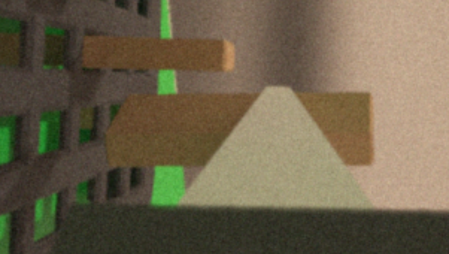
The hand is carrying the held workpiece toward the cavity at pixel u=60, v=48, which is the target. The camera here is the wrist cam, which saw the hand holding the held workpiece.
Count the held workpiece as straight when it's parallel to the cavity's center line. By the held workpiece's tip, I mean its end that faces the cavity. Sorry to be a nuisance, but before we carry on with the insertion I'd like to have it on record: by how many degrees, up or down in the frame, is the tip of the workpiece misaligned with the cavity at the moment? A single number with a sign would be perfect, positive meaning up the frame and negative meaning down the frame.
-2°

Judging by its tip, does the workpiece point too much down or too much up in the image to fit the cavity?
down

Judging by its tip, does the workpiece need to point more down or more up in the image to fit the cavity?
up

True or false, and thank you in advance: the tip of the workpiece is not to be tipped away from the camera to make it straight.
True

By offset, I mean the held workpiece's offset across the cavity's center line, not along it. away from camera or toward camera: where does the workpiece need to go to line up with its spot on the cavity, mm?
toward camera, 3.4 mm

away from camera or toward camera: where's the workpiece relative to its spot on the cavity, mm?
away from camera, 3.4 mm

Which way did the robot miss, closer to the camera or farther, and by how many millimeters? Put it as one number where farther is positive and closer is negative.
+3.4 mm

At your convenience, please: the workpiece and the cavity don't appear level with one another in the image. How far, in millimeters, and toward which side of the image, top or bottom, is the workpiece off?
Toward the bottom, 14.1 mm
